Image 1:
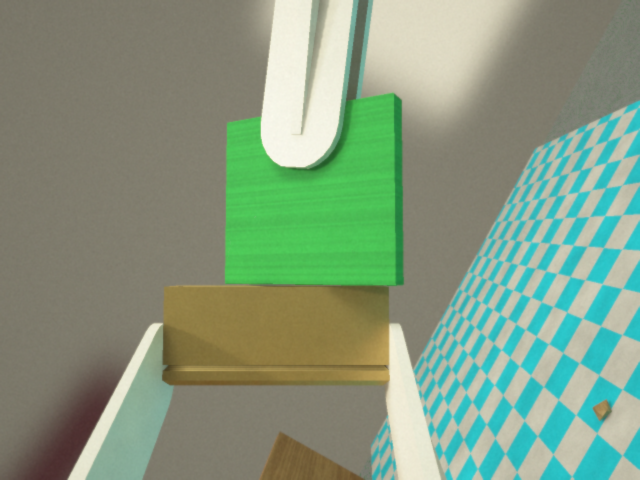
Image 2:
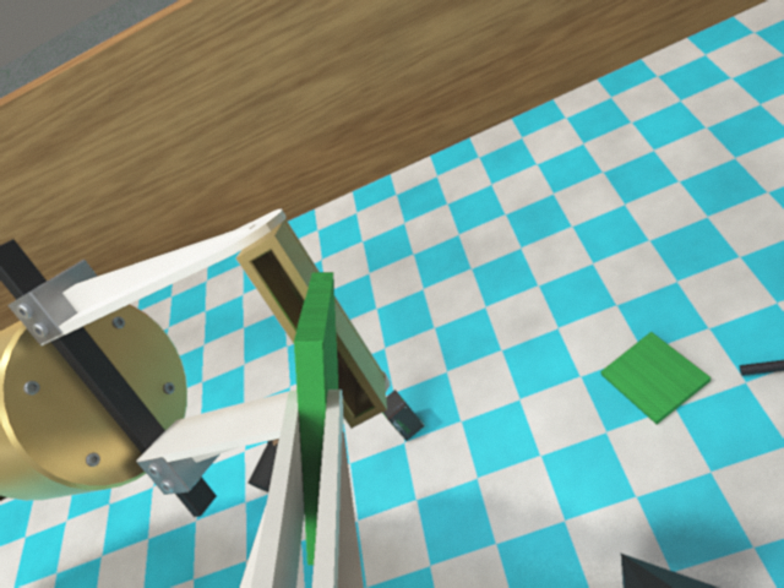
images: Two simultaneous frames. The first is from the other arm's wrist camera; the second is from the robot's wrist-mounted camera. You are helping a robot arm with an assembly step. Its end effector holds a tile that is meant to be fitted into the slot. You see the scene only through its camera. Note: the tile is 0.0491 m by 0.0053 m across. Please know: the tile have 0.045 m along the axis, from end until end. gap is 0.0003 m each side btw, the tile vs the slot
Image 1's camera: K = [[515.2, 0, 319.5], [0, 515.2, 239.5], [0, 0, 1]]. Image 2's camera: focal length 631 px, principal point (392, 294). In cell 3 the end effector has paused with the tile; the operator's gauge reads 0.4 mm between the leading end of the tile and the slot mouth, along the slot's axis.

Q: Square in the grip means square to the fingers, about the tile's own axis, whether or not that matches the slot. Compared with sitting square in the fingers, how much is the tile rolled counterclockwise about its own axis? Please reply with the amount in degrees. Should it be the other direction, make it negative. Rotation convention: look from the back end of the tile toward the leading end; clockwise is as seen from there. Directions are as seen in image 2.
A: 0
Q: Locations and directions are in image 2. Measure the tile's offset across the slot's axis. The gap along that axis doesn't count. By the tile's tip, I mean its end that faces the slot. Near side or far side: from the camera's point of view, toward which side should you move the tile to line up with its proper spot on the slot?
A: Near side
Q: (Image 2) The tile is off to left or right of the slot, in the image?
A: Right
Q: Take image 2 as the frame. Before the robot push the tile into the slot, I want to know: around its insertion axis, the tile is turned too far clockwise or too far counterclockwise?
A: Too far clockwise
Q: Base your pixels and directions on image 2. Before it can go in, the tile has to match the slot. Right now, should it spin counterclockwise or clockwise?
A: counterclockwise
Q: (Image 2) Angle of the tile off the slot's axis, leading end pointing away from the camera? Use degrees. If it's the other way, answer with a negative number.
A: 0
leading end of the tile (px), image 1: (307, 284)
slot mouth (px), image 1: (278, 286)
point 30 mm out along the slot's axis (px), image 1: (278, 169)
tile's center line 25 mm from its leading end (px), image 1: (308, 186)
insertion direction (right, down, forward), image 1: [0.00, 1.00, -0.07]
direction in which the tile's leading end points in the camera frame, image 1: [0.00, 1.00, -0.07]
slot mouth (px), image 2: (314, 337)
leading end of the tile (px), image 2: (327, 363)
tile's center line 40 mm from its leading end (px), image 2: (316, 447)
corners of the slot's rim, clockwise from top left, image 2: (250, 261), (271, 250), (373, 407), (354, 417)
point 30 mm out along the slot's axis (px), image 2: (304, 391)
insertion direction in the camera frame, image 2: [-0.04, -0.31, 0.95]
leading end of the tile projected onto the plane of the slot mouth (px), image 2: (327, 362)
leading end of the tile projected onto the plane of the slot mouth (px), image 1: (307, 286)
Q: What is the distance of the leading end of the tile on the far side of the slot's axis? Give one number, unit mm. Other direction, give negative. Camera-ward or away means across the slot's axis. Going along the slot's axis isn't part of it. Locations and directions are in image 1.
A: -1.3
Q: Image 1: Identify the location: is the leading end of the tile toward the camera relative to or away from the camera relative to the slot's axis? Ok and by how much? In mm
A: toward, 1.3 mm
